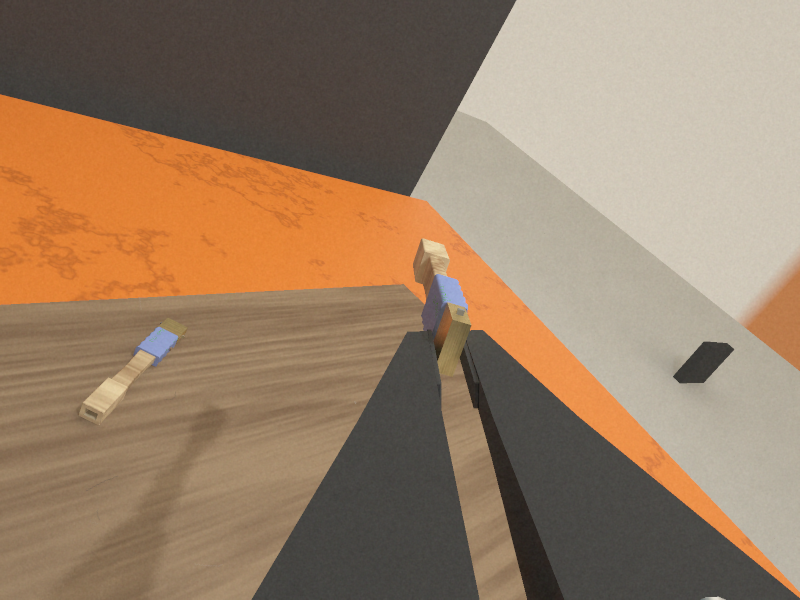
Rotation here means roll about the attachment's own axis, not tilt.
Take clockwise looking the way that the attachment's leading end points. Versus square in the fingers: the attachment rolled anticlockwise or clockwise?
Clockwise

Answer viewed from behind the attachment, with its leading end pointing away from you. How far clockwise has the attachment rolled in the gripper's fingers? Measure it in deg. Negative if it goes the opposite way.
+18

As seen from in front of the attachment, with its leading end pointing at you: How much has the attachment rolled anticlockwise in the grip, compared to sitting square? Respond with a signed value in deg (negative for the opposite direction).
+18

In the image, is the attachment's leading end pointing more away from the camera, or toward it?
Away

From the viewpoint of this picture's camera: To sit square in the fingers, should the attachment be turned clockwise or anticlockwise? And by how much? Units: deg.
Anticlockwise, 18 degrees
